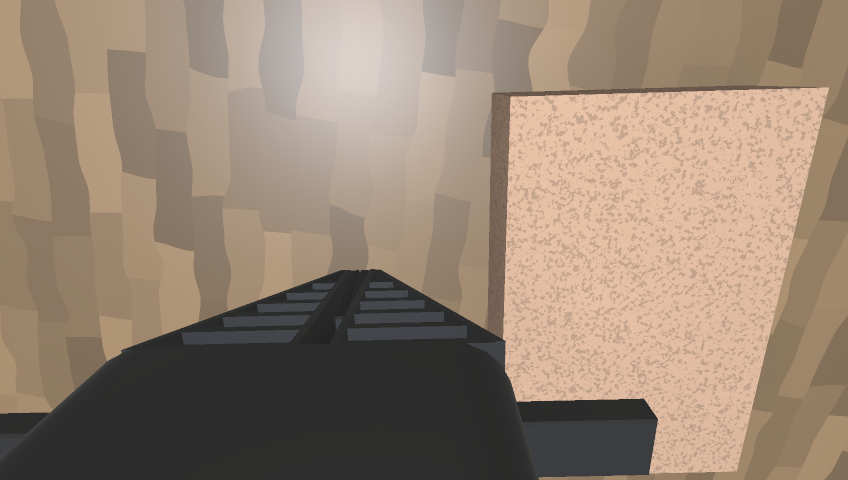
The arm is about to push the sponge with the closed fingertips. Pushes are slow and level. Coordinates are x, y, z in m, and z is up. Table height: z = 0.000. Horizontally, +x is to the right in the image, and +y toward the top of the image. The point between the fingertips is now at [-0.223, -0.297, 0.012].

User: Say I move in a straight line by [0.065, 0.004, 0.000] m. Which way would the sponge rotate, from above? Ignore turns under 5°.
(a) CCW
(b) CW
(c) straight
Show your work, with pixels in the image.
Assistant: The push goes from [362, 293] to [591, 281].
In the image, it goes mostly right.
The center of mass is at [616, 286]. Projected to the push's height, it's at [613, 282].
The push's line passes through the center of mass.
Pushing right, through the center of mass, slides it with almost no turn.
Answer: c
